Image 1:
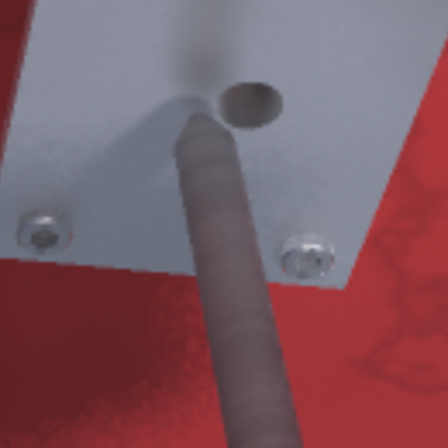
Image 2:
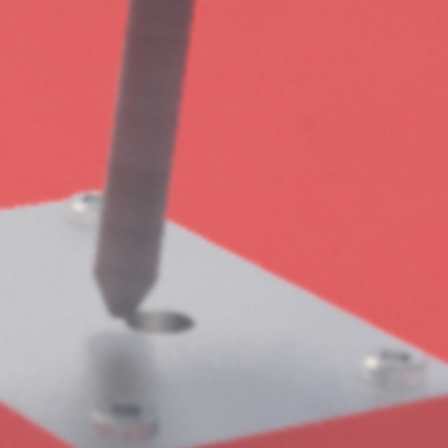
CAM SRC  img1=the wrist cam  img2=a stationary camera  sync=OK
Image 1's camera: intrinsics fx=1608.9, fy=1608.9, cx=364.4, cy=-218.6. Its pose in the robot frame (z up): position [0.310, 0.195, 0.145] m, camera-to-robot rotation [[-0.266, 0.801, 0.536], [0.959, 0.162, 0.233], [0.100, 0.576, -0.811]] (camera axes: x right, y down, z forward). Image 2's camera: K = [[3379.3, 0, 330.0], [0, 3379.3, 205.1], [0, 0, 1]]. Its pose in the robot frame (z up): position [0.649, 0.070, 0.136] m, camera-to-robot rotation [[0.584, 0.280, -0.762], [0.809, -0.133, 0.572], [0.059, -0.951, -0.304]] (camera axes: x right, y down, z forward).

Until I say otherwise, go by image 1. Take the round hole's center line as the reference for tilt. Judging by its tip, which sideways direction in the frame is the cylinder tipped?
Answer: Left
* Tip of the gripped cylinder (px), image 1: (198, 119)
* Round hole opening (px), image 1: (249, 105)
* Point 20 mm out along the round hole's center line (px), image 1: (259, 279)
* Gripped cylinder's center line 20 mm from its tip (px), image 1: (234, 292)
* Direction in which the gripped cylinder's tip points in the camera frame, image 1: [-0.23, -0.56, 0.79]
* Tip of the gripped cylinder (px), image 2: (119, 316)
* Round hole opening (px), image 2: (159, 322)
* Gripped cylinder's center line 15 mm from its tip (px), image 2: (142, 146)
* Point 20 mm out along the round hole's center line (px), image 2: (169, 100)
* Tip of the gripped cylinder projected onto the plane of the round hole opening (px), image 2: (119, 333)
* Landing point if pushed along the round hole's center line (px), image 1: (198, 107)
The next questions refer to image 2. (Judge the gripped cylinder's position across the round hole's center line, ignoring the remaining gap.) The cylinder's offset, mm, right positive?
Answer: -3.4 mm
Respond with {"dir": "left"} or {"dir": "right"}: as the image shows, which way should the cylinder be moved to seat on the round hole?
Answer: {"dir": "right"}
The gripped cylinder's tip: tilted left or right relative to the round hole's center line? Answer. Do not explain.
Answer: Left
